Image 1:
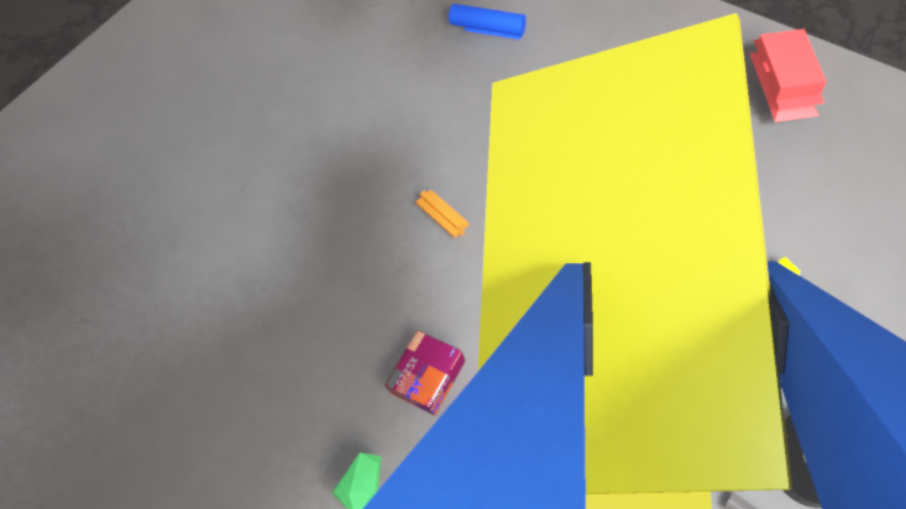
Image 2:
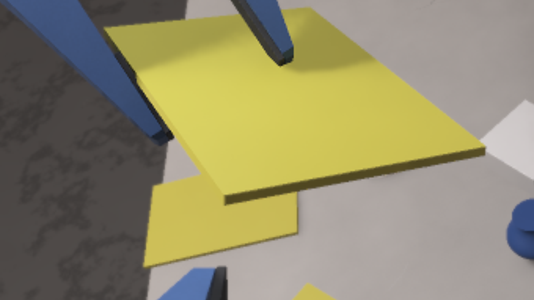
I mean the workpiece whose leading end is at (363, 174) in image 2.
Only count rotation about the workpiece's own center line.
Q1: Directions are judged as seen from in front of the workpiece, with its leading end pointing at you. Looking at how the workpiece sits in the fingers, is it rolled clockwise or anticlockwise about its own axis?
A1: Clockwise

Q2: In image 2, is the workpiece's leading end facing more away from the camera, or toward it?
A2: Toward
